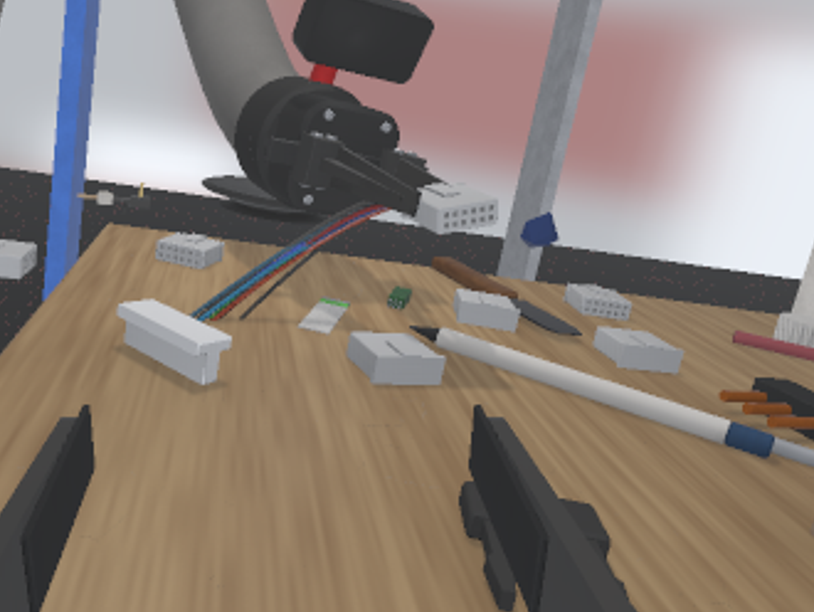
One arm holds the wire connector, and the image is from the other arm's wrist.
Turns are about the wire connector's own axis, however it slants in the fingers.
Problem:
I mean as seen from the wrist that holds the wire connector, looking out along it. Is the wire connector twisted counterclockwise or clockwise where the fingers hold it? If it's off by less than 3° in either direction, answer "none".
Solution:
clockwise
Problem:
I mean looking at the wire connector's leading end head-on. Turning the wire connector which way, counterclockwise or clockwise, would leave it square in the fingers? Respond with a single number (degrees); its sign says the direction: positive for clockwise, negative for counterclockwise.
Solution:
17
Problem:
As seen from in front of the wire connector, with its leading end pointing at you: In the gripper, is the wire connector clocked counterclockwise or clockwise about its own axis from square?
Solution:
counterclockwise
